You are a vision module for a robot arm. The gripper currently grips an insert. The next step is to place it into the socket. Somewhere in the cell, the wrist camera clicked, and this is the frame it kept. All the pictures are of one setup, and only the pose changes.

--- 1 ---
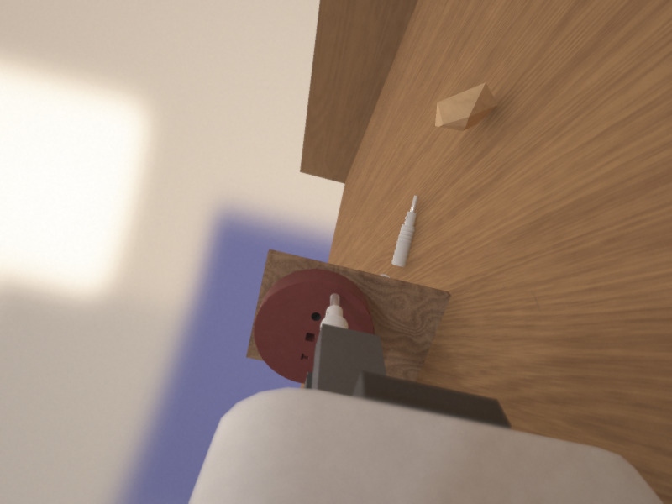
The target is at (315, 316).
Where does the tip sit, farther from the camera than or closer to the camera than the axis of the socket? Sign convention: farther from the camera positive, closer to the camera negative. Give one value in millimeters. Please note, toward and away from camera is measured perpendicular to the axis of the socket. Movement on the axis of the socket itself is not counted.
-14

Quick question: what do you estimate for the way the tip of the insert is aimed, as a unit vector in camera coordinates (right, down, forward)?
[0.01, -0.39, 0.92]

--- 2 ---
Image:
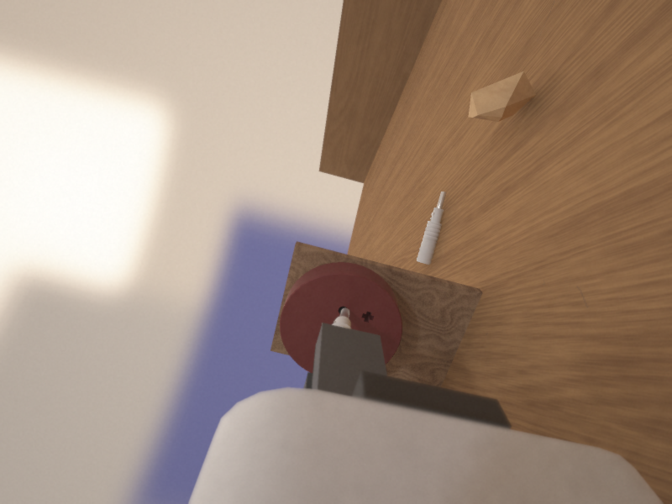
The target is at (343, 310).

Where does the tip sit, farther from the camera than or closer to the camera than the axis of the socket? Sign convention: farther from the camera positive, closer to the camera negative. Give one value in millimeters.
0

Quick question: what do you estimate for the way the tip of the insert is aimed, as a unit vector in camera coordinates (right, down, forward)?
[0.12, -0.23, 0.96]

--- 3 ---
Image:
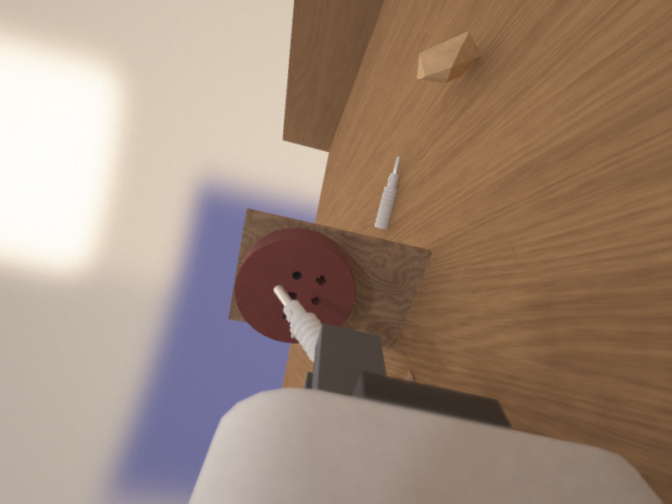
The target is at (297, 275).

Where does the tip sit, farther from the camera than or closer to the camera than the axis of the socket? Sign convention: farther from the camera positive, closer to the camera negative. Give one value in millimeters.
-2

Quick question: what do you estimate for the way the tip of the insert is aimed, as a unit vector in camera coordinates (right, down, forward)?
[-0.54, -0.51, 0.67]

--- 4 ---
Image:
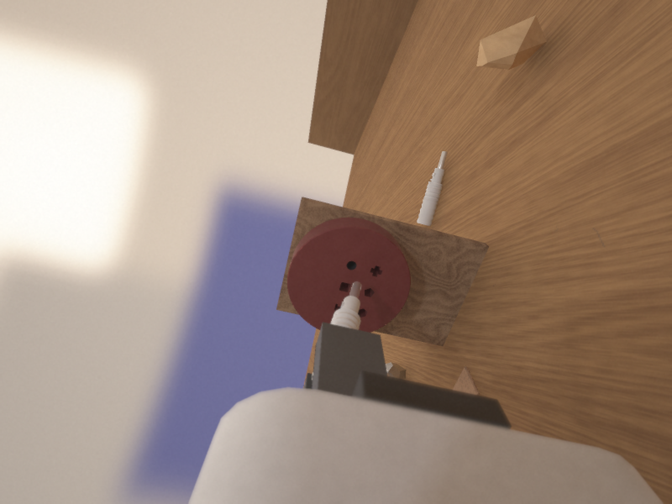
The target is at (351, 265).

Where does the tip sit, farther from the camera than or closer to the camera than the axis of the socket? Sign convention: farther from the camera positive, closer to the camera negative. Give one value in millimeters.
7

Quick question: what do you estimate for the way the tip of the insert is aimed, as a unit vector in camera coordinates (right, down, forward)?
[0.23, -0.50, 0.84]

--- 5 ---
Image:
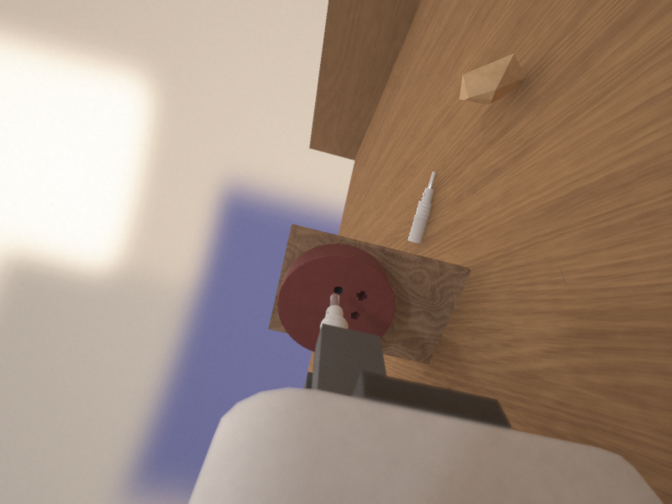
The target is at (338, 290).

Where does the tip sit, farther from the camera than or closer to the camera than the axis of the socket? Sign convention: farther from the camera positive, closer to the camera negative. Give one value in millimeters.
-3

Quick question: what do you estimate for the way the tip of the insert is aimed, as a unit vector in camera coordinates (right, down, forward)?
[0.01, -0.39, 0.92]

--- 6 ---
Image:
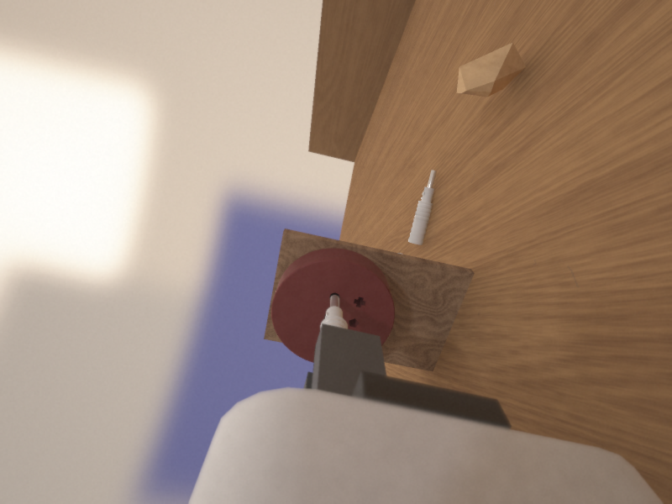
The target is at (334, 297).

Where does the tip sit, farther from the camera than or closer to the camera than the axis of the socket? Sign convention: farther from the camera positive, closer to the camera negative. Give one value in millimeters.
0

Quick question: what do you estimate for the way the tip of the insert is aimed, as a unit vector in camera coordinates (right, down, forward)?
[0.01, -0.37, 0.93]

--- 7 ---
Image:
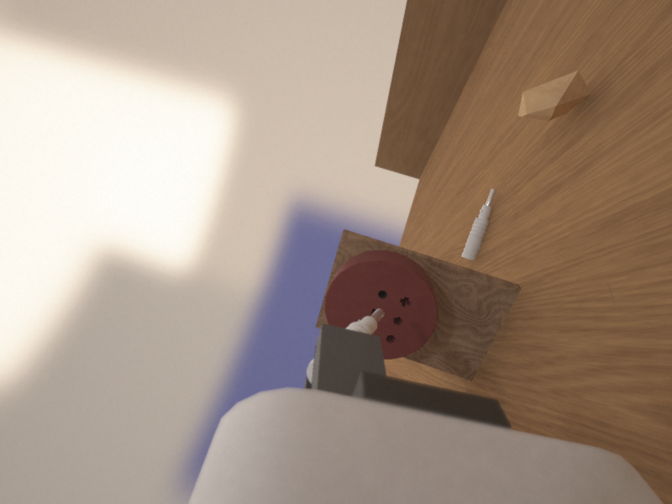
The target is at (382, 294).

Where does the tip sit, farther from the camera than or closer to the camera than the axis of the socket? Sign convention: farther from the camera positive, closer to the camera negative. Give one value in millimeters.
-2

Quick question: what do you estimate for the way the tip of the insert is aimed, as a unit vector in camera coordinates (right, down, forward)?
[0.46, -0.23, 0.86]

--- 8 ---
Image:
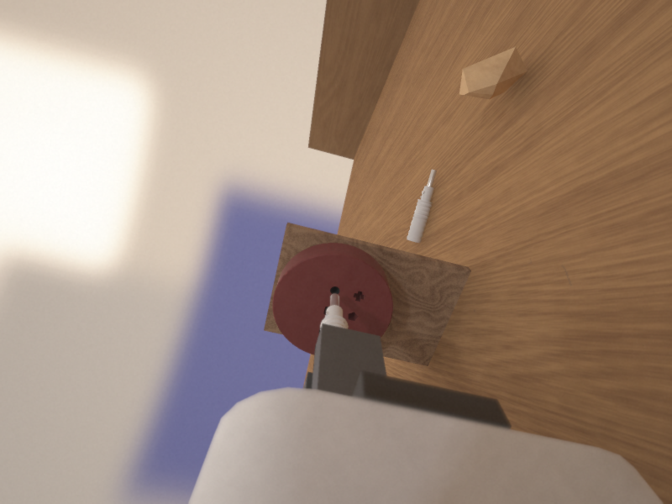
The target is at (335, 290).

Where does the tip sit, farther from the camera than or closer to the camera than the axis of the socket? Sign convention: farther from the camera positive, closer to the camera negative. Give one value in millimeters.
0

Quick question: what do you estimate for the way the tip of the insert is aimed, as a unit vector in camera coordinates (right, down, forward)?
[0.01, -0.39, 0.92]
